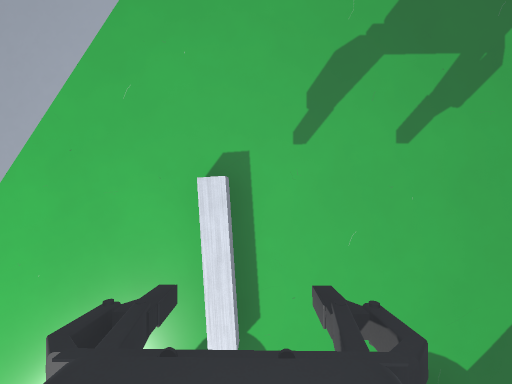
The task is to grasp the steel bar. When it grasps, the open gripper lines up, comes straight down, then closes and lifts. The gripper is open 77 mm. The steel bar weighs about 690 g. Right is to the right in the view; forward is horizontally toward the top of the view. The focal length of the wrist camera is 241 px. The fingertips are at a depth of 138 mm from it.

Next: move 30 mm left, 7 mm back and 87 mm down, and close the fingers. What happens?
It's held firmly, and lifts cleanly.

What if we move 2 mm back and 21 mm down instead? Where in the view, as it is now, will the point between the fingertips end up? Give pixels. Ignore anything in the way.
(246, 284)

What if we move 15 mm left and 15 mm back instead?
(218, 320)

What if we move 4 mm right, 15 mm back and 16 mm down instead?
(252, 307)

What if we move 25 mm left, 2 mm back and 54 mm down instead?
(218, 268)

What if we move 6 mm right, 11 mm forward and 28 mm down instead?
(256, 262)

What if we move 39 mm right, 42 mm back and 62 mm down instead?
(297, 315)

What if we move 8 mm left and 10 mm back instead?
(230, 311)

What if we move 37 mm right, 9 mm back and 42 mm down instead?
(298, 284)
